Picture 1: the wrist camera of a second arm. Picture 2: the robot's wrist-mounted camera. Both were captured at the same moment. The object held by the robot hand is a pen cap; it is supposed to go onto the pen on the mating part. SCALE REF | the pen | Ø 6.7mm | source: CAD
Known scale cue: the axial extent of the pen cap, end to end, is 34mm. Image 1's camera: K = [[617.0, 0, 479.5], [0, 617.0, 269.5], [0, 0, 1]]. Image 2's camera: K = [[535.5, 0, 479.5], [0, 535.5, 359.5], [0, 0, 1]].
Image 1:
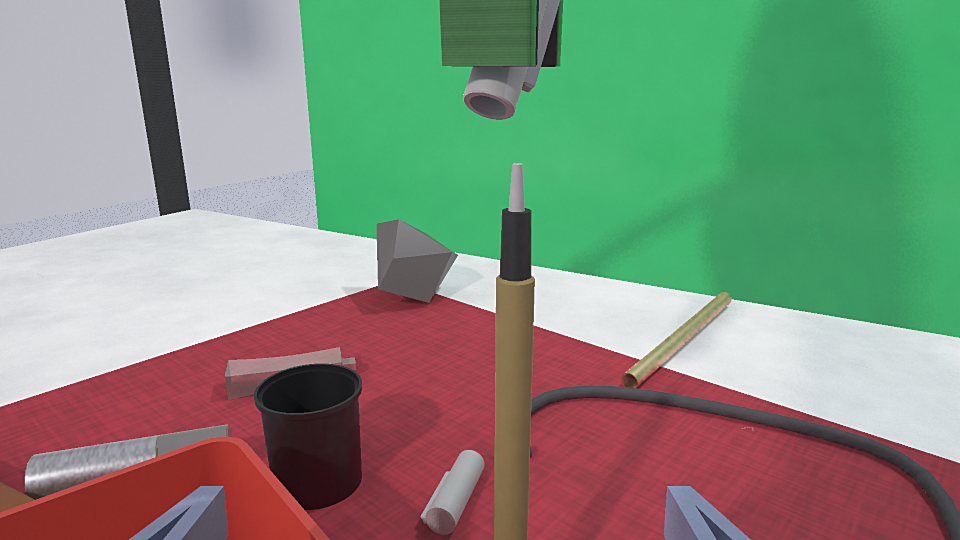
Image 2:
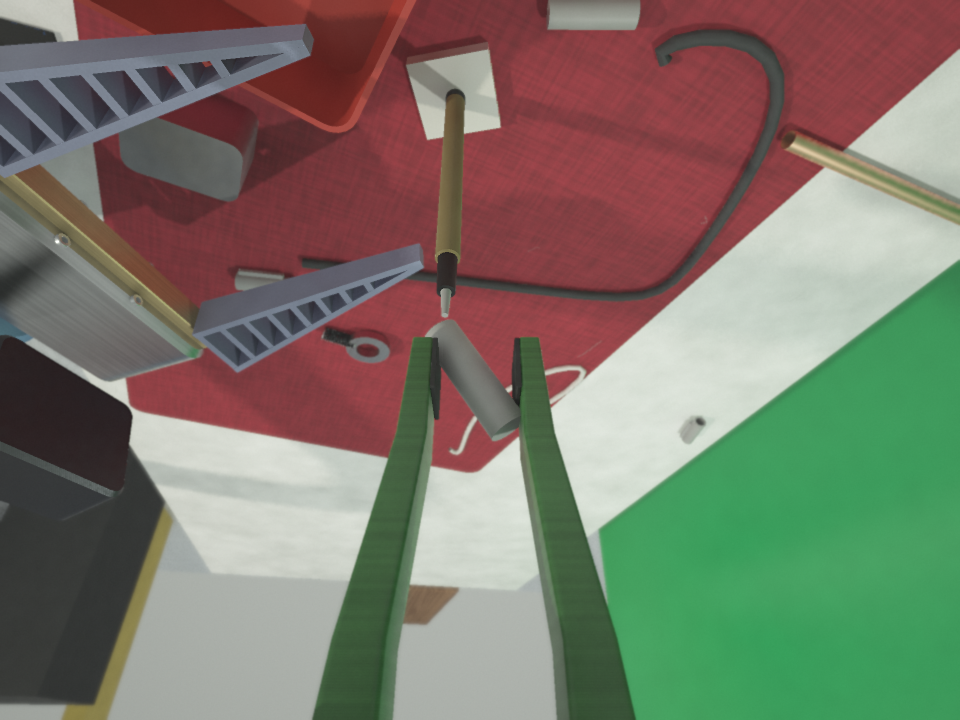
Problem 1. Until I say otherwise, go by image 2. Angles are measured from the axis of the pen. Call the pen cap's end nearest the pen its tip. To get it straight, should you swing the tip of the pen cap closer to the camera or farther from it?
farther
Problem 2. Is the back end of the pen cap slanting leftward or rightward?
It slants rightward.
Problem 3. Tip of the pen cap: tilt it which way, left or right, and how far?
34° to the right
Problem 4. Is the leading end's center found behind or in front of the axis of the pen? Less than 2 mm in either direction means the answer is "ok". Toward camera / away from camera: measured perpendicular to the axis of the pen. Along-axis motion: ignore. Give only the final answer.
in front
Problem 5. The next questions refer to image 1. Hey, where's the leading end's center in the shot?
(488, 106)
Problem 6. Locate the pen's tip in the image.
(517, 164)
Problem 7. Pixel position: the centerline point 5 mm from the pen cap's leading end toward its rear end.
(495, 84)
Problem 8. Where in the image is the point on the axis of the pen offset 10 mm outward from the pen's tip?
(518, 112)
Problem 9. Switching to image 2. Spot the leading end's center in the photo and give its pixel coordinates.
(439, 332)
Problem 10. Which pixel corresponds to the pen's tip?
(444, 315)
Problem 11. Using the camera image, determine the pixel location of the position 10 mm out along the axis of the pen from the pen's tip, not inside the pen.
(443, 341)
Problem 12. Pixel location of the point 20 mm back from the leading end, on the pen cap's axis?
(478, 386)
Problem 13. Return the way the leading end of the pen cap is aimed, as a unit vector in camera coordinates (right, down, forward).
[-0.55, -0.75, 0.38]
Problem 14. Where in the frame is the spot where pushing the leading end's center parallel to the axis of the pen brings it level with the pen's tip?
(441, 302)
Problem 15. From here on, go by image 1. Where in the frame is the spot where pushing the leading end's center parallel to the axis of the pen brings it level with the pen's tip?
(488, 163)
